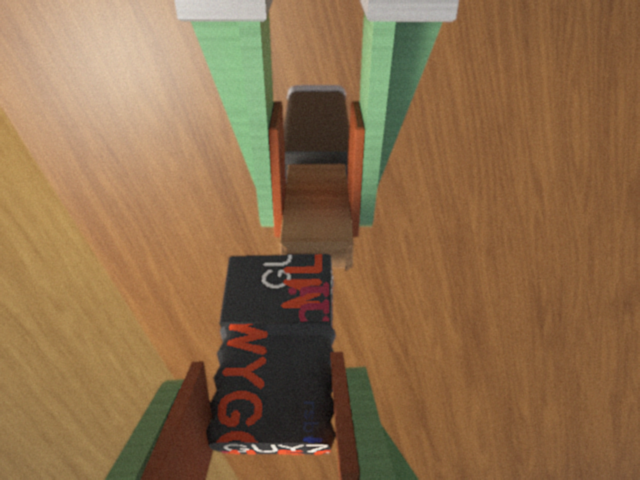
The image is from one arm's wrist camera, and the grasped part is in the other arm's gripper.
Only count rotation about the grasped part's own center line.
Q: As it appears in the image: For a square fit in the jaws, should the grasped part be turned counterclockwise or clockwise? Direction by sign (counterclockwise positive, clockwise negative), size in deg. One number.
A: -2
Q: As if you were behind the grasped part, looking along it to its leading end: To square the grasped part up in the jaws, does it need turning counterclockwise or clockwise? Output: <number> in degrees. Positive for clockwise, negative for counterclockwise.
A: 2
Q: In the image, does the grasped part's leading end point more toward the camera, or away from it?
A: away
